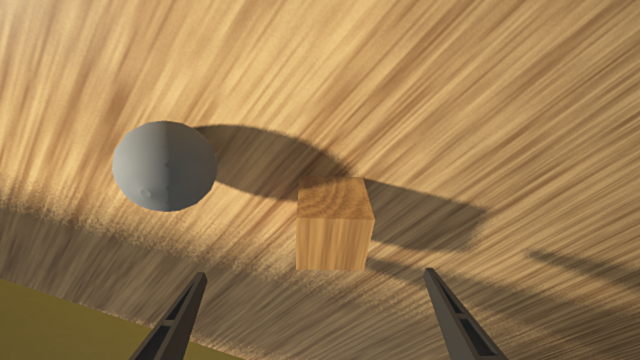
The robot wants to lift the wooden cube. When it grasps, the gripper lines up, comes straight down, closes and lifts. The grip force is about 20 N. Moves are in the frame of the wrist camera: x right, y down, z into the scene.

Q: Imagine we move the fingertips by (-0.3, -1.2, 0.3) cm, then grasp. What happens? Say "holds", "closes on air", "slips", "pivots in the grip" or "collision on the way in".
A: holds
